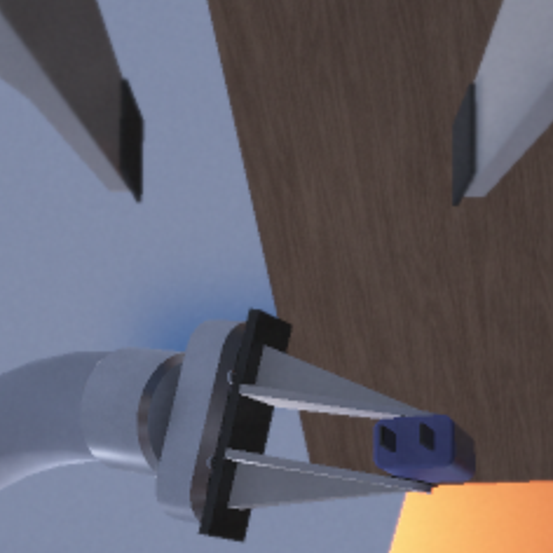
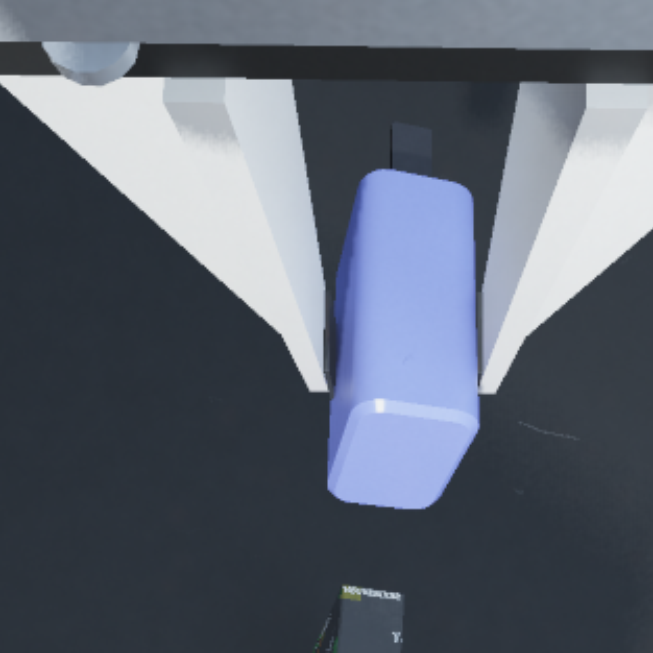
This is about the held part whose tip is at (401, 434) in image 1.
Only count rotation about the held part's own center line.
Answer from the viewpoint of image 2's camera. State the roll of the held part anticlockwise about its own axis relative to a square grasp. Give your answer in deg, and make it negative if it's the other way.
-13.0
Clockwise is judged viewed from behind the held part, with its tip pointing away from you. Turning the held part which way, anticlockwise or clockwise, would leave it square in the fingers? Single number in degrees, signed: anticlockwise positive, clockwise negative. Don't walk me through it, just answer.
13.0
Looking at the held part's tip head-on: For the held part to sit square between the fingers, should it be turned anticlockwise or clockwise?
Clockwise
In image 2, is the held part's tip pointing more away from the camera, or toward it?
Away
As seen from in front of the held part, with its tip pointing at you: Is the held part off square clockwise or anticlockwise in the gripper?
Anticlockwise
